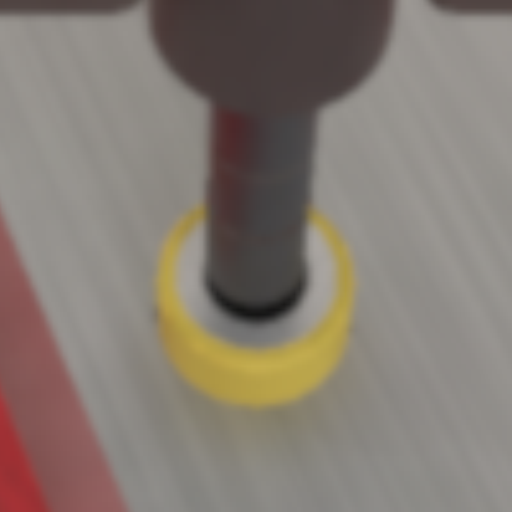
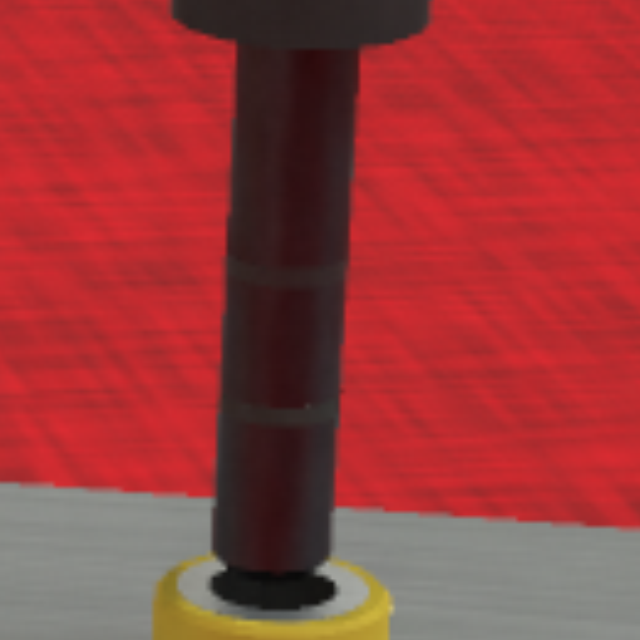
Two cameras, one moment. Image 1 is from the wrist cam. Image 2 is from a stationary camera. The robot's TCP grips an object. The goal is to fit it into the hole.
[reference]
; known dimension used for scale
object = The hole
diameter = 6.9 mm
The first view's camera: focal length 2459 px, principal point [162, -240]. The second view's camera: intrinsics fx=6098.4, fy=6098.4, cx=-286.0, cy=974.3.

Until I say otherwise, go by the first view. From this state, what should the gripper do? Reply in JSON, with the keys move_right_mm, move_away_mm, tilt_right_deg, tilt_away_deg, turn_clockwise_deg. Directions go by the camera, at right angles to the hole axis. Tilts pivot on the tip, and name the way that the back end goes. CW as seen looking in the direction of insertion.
{"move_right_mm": 0.2, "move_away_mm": -0.1, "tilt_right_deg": 0, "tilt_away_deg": 0, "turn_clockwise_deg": 0}
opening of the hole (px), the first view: [256, 274]
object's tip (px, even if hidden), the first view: [253, 264]
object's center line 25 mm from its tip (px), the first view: [267, 57]
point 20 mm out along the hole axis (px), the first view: [265, 115]
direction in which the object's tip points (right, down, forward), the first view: [0.00, 0.62, 0.79]
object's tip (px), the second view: [269, 568]
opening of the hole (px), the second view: [272, 588]
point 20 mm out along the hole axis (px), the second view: [291, 225]
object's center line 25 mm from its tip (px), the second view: [295, 109]
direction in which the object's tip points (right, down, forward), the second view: [-0.01, 0.91, 0.41]
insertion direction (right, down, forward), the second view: [-0.01, 0.91, 0.41]
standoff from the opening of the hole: 1.2 mm
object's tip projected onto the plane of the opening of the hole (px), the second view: [268, 588]
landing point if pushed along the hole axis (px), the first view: [253, 272]
